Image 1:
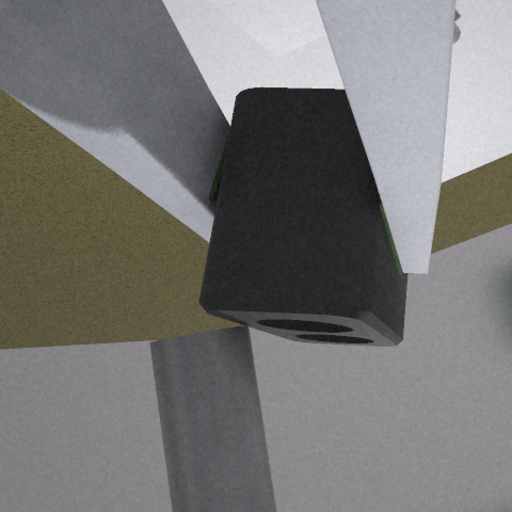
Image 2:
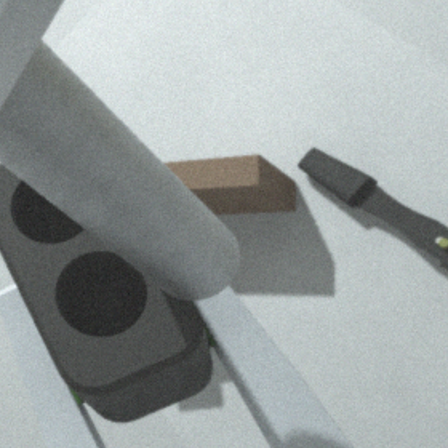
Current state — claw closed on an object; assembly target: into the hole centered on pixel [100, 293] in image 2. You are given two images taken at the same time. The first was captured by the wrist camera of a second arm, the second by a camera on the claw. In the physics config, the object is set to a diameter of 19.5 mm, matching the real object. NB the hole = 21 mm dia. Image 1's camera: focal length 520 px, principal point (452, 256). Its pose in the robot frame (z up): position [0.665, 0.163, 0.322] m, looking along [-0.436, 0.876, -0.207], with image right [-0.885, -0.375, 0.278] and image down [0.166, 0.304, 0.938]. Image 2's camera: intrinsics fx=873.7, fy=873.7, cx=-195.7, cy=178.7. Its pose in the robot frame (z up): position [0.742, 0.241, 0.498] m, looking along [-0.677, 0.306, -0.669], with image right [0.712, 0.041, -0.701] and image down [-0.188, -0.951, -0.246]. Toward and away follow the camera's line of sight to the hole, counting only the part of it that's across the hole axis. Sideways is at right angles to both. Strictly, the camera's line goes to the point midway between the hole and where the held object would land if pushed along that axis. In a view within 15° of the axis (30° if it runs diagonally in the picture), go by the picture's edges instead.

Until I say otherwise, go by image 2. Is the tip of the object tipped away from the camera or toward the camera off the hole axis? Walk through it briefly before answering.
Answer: Tip at (194, 259)
50 mm back along its center line: (95, 171)
If it were straight, that would be at (176, 177)
The difference has a component of 36.9 px away from the camera
At about 5.03 px/mm, that's 36.9 / 5.03 = 7.3 mm
Its rear end leans asin(7.3 / 50) = 8° that way, so its tip points toward the camera
Final answer: Toward

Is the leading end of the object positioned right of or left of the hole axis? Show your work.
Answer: Tip at (194, 259), hole at (100, 293)
Gap along the axis ≈ 3.0 mm
Pushed straight in, it lands at (195, 263)
Its miss has a component of 100.0 px right
Scale that way ≈ 4.52 px/mm
Offset = 100.0 / 4.52 = 22.1 mm
Final answer: Right

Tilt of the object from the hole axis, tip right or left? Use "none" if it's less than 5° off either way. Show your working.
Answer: Tip at (194, 259)
50 mm back along its center line: (95, 171)
If it were straight, that would be at (176, 177)
The difference has a component of 71.6 px left
At about 5.75 px/mm, that's 71.6 / 5.75 = 12.5 mm
Its rear end leans asin(12.5 / 50) = 14° that way, so its tip points right
Final answer: Right

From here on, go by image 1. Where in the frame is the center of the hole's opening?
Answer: (305, 326)

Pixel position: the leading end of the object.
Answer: (201, 333)

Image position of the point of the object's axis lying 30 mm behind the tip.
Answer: (221, 473)

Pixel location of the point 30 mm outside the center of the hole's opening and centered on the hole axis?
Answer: (288, 470)

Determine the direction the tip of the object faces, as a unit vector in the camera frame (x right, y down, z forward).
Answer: [-0.19, -0.98, 0.09]

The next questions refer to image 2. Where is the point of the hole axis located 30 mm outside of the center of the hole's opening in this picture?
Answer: (77, 255)

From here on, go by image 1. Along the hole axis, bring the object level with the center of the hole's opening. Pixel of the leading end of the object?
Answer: (203, 320)
